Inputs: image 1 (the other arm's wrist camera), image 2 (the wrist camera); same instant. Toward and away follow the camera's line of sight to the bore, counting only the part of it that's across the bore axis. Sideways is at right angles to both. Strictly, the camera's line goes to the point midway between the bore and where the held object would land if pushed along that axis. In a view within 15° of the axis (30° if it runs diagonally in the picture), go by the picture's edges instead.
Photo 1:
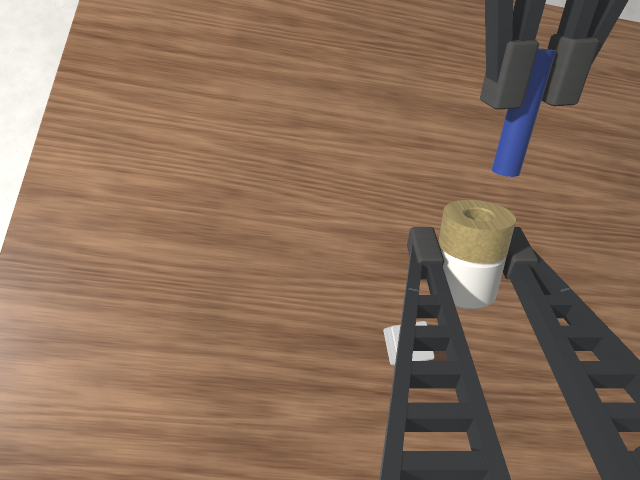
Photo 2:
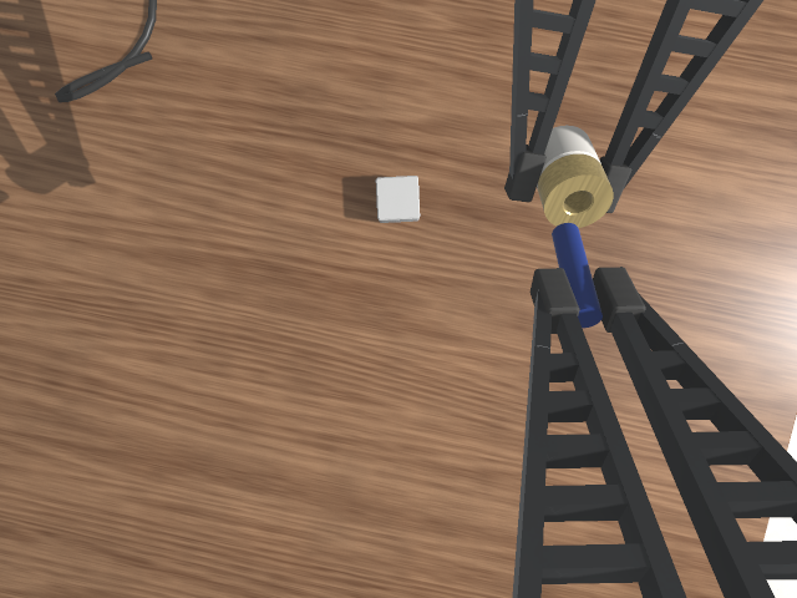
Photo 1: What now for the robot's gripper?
Tilt the grasped pin's back end 2.3 deg left, pivoting on its leading end. Shift the grasped pin 4.1 mm left and 3.9 mm to the near side. Then slide it straight in.
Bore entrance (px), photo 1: [479, 213]
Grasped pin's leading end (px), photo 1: [505, 172]
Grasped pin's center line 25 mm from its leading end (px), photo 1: [534, 67]
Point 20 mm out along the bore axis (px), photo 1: [494, 139]
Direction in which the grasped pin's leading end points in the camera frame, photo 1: [-0.05, 0.87, 0.49]
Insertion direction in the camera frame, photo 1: [0.00, 0.87, 0.50]
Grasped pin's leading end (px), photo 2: [565, 232]
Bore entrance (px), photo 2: [578, 203]
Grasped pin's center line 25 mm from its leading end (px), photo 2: [583, 305]
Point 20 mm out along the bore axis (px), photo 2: [597, 253]
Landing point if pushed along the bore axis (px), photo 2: [556, 206]
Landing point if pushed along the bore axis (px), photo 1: [496, 210]

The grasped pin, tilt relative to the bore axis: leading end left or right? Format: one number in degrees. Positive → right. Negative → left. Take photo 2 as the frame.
2.6

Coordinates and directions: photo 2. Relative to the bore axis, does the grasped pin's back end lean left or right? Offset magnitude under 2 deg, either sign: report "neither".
Left

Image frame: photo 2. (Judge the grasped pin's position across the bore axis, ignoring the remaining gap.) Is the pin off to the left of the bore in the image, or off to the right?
It's off to the left.

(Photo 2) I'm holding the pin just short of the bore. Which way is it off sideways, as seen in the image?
Left.
